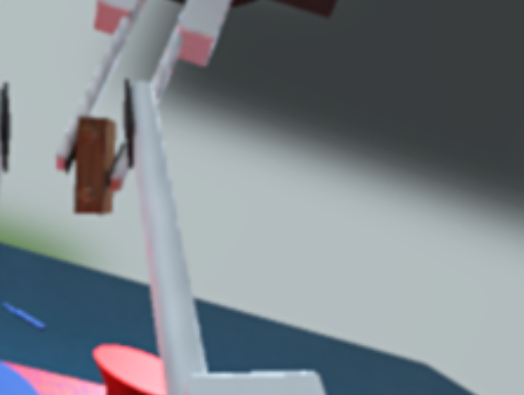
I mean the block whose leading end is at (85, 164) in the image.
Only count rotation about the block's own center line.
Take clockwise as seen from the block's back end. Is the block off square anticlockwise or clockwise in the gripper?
clockwise
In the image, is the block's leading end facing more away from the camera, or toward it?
toward
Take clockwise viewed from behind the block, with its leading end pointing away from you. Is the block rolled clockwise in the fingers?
yes
